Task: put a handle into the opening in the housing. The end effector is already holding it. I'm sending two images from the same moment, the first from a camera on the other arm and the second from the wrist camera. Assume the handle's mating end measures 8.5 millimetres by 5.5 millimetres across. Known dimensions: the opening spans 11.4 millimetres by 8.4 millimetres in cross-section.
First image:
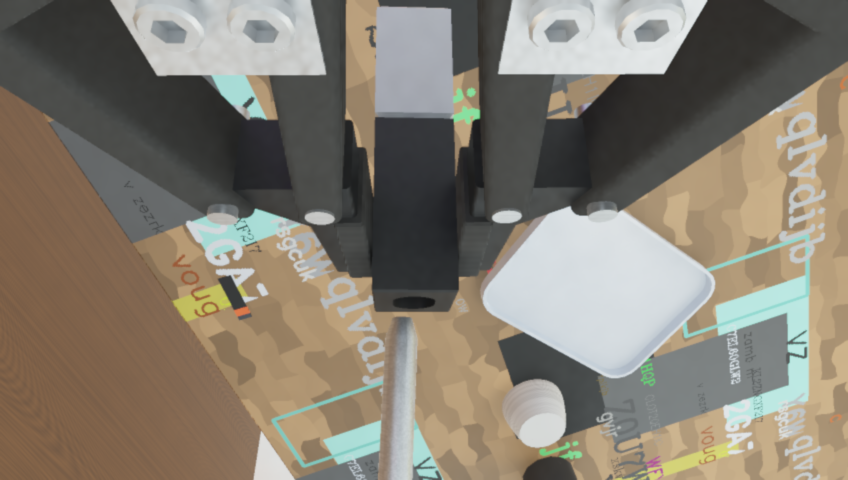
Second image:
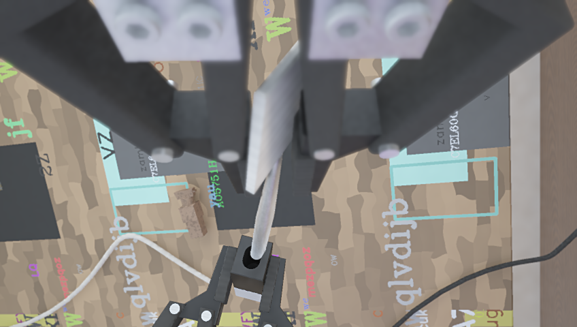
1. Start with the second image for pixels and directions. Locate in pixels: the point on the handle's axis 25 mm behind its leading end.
[261, 234]

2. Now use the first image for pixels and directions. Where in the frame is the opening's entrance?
[413, 303]

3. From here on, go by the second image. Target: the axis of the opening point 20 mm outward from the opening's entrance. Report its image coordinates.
[251, 245]

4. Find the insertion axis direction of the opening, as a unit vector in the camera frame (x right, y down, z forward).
[-0.07, 0.46, 0.88]

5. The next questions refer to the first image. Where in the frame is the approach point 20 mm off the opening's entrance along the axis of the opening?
[414, 407]

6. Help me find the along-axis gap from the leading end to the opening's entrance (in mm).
2.7

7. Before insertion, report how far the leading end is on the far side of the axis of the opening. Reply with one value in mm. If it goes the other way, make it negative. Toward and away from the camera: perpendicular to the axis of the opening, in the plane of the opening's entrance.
1.5

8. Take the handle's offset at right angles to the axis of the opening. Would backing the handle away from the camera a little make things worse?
Yes

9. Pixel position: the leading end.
[402, 317]

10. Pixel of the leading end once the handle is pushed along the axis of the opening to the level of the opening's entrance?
[402, 304]

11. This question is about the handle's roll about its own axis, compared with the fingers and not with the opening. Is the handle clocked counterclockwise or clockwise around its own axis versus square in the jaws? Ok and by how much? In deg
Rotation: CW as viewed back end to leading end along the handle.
31° clockwise

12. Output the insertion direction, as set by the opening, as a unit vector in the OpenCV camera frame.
[-0.01, -0.95, 0.31]

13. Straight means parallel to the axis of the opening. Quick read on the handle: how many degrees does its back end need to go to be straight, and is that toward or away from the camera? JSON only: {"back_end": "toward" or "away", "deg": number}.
{"back_end": "toward", "deg": 4}

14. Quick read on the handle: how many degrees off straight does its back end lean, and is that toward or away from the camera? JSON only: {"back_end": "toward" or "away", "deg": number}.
{"back_end": "away", "deg": 4}

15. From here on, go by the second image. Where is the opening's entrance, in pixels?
[252, 257]

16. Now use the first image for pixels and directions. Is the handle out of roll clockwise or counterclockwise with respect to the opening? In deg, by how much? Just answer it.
16° clockwise

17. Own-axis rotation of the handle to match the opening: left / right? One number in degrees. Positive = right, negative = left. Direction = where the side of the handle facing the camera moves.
-16

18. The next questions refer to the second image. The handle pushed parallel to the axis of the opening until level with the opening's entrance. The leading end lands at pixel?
[257, 255]

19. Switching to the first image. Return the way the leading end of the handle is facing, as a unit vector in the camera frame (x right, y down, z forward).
[0.04, -0.97, 0.24]

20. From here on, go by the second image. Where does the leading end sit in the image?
[257, 253]

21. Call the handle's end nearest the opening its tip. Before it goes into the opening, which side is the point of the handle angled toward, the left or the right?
It's angled toward the left.

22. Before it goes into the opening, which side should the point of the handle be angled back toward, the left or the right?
It should be angled back toward the right.
